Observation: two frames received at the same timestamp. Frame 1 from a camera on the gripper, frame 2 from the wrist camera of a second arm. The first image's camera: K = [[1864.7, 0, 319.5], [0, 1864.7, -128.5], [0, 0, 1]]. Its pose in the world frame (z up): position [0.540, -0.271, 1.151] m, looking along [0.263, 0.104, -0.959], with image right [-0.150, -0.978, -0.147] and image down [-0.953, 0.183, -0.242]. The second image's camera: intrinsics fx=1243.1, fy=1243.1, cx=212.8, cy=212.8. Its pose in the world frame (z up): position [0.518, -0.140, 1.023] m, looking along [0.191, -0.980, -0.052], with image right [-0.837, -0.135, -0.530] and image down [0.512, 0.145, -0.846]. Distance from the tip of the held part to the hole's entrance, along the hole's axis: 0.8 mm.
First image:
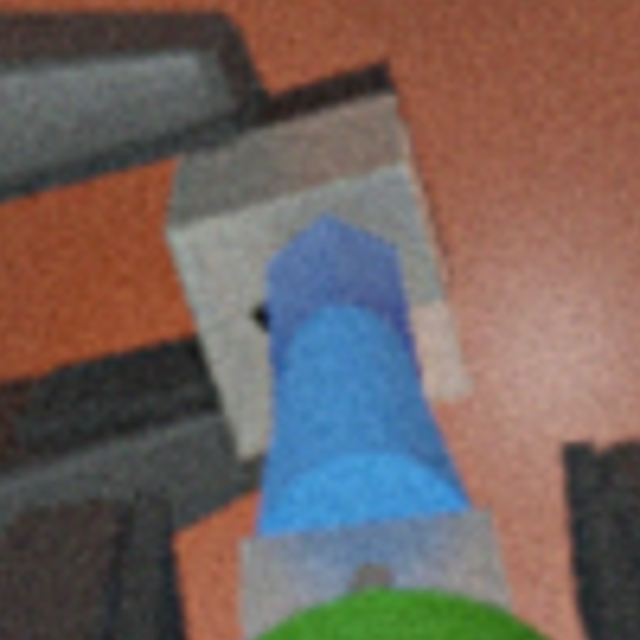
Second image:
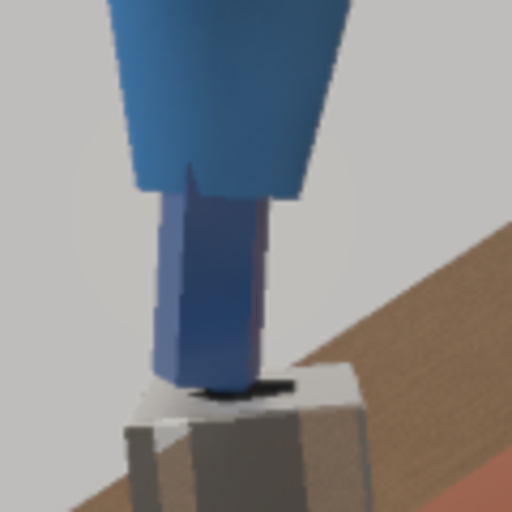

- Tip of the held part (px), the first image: x=332, y=270
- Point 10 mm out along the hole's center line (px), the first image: x=323, y=372
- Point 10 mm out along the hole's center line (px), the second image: x=236, y=281
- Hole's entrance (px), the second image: x=246, y=390
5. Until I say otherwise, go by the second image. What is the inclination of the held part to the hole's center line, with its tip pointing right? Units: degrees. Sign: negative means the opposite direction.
-8
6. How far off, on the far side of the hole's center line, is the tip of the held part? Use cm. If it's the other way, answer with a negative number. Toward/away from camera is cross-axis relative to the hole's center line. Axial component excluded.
+0.2
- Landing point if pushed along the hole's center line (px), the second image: x=208, y=389
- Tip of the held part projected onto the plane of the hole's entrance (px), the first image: x=332, y=266
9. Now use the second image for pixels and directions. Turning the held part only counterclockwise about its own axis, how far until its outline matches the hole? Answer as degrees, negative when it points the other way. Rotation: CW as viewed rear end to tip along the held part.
+10
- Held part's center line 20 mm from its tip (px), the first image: x=352, y=425
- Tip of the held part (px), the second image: x=207, y=380
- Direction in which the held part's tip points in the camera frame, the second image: [-0.05, 1.00, 0.06]
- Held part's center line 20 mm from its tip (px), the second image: x=218, y=166
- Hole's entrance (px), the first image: x=321, y=315
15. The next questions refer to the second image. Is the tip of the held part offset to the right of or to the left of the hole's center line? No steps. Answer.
Left
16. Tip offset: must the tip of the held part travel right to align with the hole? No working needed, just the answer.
Yes
